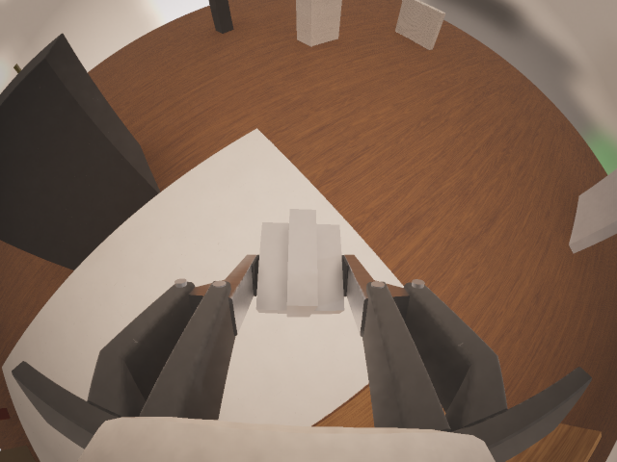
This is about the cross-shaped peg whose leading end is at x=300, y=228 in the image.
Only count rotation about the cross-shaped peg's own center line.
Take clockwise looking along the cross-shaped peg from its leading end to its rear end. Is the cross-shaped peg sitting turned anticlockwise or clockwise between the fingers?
Anticlockwise

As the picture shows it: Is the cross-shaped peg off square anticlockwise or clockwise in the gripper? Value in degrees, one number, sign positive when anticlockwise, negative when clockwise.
-4.0

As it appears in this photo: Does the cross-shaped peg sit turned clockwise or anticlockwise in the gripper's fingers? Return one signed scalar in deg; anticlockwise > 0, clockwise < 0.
-4.0
